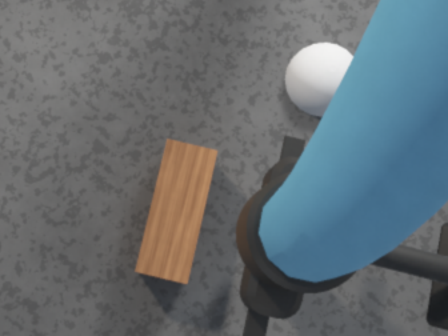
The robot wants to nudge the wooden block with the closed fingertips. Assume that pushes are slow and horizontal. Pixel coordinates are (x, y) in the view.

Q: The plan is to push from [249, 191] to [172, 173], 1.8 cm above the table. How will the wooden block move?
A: It slides, and turns counterclockwise by about 30° (seen from above).
